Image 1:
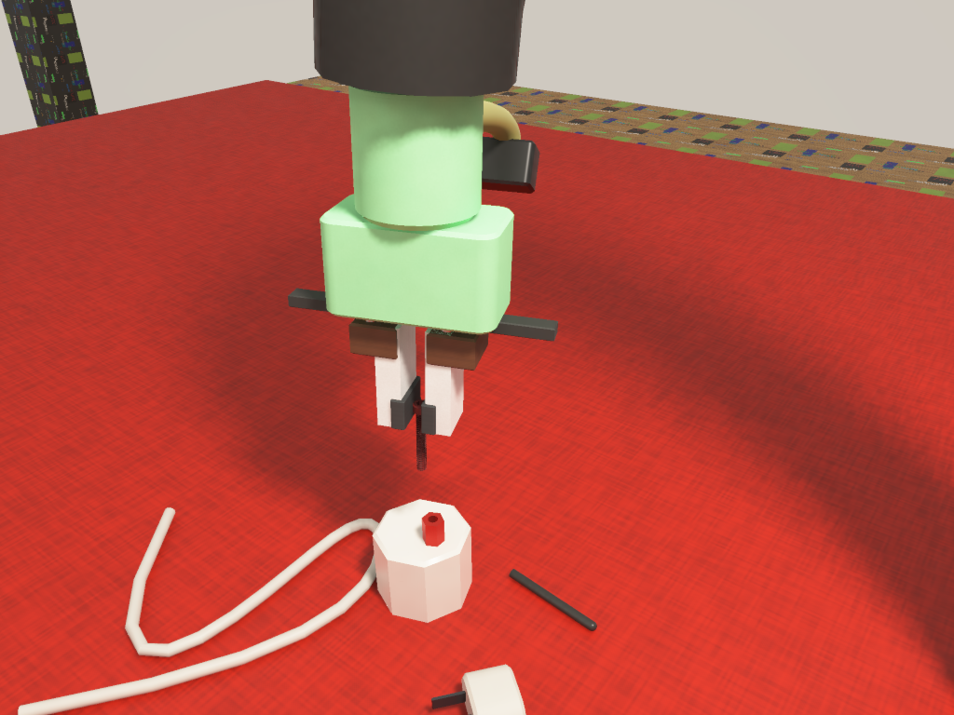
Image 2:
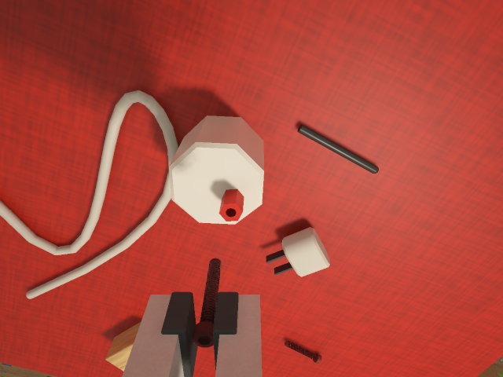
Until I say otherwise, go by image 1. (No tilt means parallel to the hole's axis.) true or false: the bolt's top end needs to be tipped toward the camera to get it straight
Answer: true
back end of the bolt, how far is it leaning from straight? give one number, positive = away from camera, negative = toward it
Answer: +2°
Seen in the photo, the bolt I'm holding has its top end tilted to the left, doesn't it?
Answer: No
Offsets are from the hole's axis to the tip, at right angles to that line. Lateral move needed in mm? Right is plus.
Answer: 4 mm
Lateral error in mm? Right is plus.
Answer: -4 mm
